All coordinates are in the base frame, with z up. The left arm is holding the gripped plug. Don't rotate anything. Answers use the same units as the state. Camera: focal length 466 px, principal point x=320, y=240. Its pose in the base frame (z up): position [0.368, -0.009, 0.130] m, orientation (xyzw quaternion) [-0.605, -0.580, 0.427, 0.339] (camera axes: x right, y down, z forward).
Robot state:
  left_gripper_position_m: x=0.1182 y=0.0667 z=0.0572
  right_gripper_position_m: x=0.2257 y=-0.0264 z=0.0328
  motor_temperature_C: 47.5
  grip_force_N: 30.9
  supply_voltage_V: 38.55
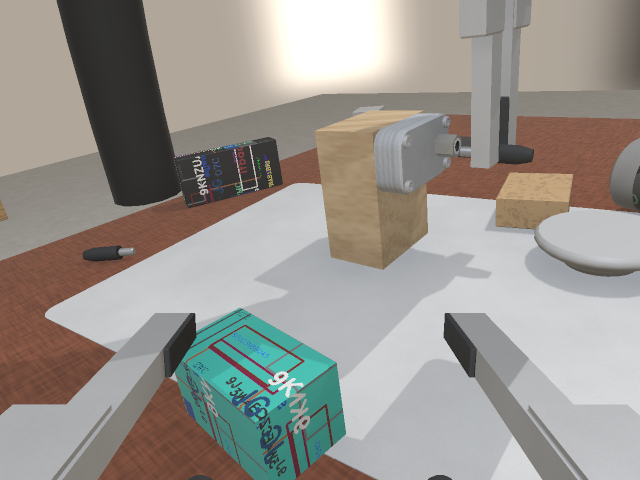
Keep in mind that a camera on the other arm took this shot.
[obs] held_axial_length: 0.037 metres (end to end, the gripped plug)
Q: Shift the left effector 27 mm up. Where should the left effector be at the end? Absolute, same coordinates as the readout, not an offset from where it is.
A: x=0.1182 y=0.0667 z=0.0842
